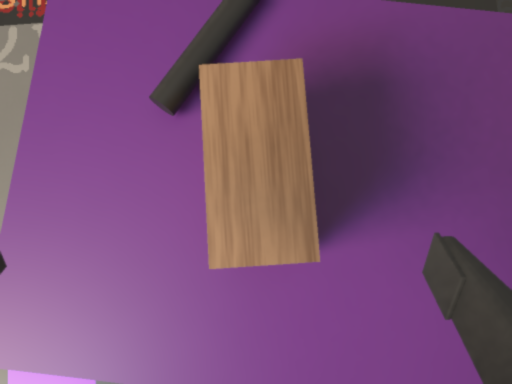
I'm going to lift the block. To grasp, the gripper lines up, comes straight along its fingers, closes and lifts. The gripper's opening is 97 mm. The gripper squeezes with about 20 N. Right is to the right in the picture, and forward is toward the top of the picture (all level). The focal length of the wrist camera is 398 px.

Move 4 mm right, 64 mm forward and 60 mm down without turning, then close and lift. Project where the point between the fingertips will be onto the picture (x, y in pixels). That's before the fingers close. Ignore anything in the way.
[241, 86]

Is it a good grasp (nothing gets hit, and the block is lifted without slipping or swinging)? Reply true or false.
true
